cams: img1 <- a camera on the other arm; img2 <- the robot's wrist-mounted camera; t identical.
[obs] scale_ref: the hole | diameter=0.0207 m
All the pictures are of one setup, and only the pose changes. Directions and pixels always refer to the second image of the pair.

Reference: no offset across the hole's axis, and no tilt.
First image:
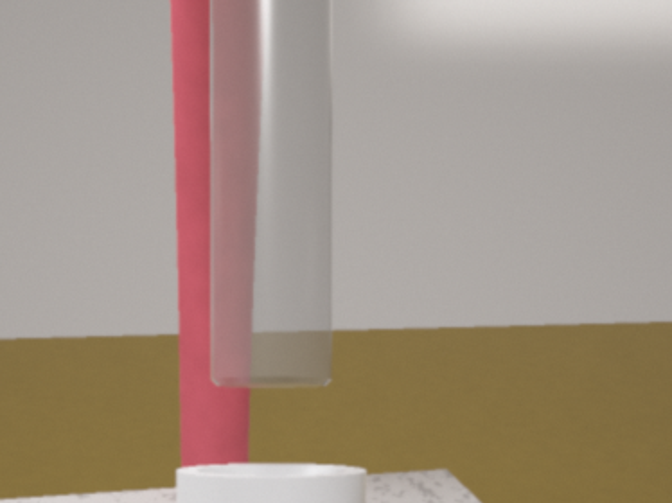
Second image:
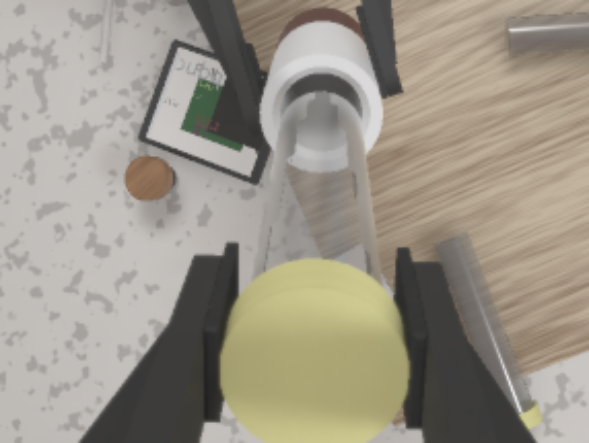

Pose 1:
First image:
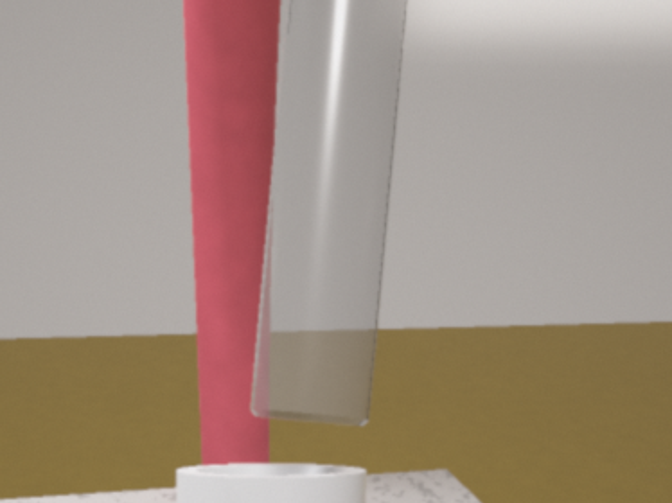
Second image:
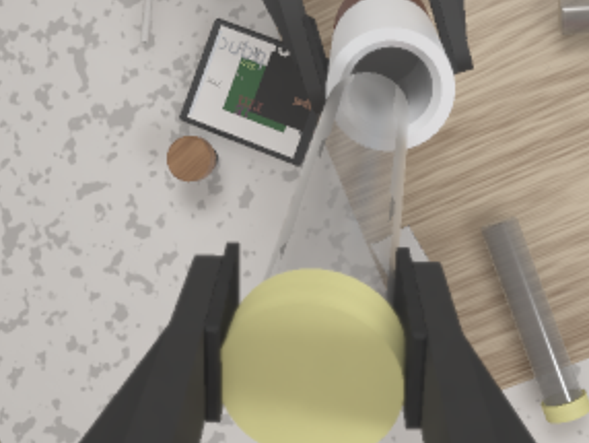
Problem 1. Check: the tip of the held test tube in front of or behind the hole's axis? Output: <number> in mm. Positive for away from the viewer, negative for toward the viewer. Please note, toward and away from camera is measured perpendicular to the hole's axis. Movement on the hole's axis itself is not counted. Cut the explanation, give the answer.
+2.3

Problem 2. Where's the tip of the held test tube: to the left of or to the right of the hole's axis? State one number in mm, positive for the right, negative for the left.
-5.9

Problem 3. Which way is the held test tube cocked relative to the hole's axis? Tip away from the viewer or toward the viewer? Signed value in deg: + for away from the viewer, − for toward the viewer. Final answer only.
-2

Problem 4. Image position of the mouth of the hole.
(390, 90)

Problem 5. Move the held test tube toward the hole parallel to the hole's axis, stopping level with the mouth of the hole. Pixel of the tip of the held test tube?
(366, 101)

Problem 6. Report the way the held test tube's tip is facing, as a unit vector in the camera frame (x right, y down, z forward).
[0.14, -0.35, 0.93]

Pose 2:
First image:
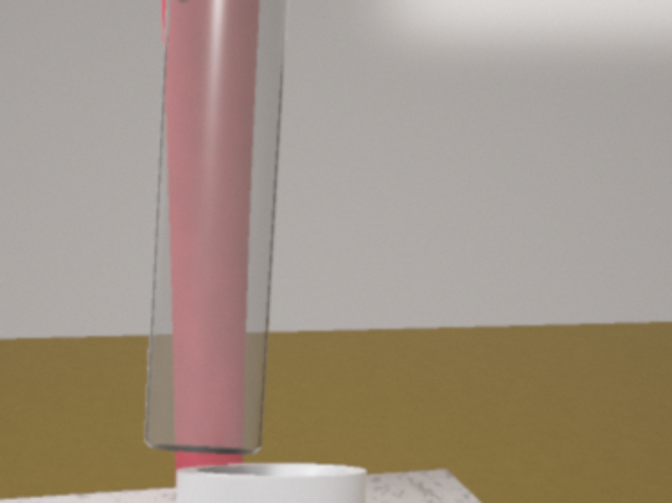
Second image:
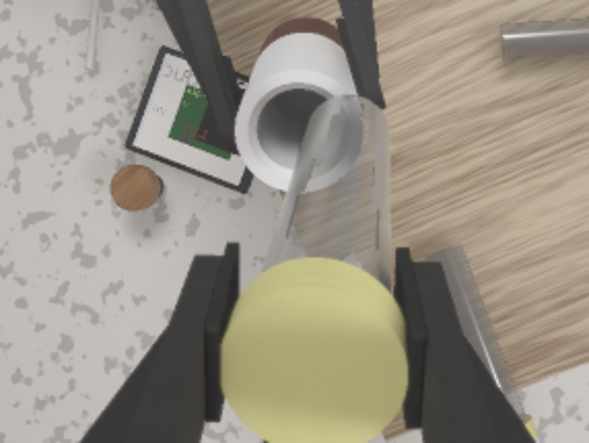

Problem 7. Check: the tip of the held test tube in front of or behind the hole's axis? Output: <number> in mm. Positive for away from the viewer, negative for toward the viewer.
-0.8

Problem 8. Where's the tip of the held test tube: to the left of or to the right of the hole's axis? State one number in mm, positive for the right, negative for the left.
+11.7

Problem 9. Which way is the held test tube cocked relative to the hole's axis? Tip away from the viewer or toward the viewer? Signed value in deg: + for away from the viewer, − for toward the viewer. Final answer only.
0

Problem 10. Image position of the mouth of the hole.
(299, 132)

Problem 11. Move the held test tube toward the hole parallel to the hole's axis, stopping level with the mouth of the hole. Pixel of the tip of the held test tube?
(348, 129)

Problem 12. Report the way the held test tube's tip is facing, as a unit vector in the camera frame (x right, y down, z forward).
[0.09, -0.28, 0.96]
